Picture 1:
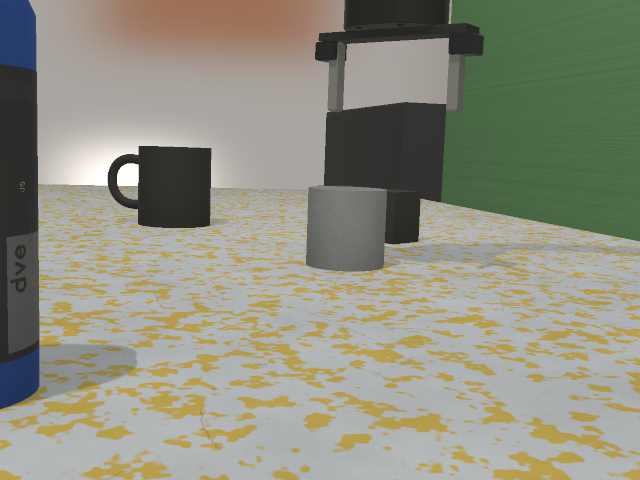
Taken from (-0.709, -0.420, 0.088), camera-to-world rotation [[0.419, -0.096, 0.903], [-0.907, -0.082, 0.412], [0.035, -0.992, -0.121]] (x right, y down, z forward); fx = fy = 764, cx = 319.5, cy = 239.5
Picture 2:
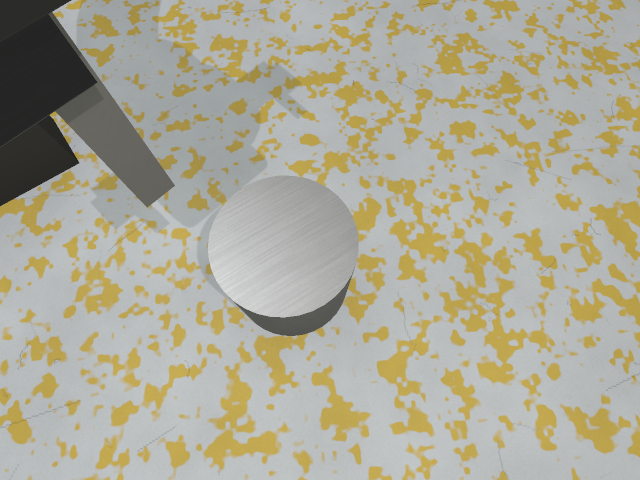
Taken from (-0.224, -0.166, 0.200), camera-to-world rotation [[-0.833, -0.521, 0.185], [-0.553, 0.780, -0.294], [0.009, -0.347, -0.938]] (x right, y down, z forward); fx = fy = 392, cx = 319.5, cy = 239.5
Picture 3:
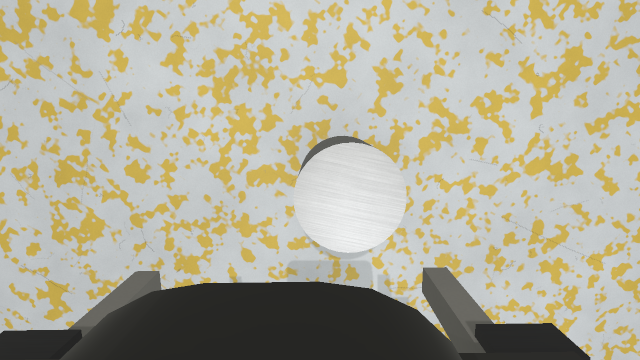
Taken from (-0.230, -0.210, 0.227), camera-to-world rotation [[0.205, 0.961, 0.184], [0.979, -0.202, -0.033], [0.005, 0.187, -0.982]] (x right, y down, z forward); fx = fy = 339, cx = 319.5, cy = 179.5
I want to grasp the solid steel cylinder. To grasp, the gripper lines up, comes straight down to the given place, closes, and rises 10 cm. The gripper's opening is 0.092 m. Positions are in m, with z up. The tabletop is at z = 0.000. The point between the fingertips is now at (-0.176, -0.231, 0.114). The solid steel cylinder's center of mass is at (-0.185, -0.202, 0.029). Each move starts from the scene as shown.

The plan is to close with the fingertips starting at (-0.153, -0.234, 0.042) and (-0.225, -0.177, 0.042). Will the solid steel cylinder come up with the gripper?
Yes.

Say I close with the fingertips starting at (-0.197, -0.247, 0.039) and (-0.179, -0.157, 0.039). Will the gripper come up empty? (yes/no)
no

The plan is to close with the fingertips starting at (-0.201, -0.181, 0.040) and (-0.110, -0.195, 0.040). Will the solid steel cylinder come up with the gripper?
No.

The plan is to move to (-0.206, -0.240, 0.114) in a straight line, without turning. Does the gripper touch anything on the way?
No.

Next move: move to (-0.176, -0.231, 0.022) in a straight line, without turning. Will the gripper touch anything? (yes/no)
yes

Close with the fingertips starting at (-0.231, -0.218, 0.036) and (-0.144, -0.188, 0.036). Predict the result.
It's held firmly, and lifts cleanly.
